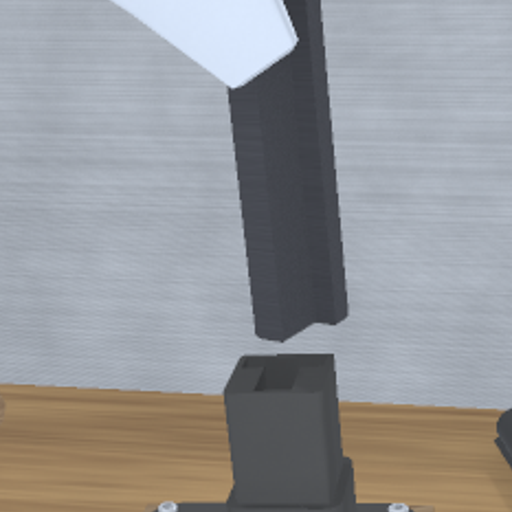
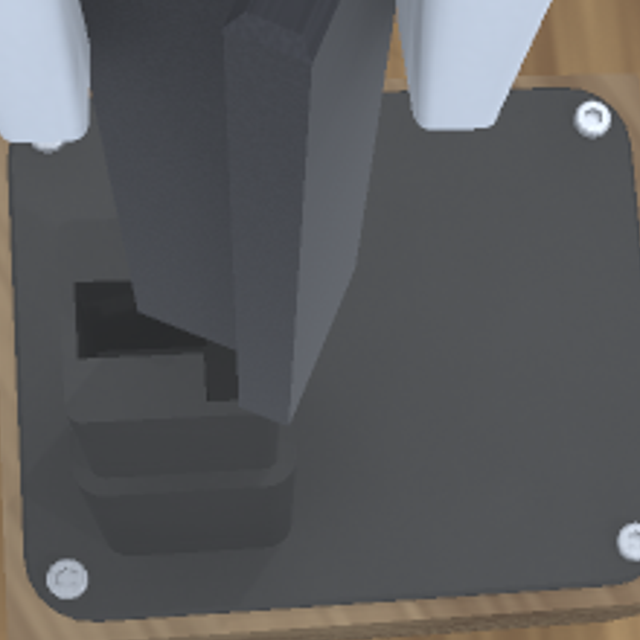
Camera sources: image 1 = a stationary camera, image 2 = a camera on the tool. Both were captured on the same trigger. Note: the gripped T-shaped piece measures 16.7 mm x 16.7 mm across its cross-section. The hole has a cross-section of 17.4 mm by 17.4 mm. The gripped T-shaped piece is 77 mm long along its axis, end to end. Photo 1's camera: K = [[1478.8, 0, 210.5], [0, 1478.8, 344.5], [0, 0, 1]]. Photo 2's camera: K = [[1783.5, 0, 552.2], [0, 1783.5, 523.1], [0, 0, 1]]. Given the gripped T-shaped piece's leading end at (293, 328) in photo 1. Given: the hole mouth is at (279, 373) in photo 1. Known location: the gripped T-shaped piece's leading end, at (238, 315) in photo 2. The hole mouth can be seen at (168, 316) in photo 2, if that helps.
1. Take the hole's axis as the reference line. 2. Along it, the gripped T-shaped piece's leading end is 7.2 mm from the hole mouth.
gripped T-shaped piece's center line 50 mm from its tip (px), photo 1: (268, 90)
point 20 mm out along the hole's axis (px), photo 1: (270, 281)
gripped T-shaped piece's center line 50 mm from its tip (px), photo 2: (229, 82)
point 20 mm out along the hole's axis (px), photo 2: (155, 247)
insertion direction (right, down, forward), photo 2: [-0.15, 0.18, 0.97]
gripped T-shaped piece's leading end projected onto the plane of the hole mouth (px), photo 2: (239, 337)
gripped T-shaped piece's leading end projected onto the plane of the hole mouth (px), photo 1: (296, 360)

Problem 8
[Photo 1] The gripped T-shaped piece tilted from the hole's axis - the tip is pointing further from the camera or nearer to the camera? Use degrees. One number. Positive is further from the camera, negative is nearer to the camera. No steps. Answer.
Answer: 0

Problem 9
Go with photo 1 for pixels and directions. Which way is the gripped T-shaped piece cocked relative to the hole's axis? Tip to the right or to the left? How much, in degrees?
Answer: 0 deg

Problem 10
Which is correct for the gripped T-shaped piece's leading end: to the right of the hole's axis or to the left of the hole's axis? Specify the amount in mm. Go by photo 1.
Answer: right, 4 mm

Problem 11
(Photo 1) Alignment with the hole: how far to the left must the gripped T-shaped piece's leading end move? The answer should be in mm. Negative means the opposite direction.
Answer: 4

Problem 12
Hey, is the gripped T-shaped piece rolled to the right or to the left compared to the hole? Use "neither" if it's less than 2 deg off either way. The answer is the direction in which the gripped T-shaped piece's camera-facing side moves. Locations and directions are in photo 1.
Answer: left

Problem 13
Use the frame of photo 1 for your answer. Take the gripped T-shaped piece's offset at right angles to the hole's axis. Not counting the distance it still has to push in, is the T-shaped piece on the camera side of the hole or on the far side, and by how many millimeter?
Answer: On the far side, 6 mm.

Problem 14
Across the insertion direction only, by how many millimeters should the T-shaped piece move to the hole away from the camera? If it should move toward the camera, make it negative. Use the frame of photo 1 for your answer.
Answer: -6 mm
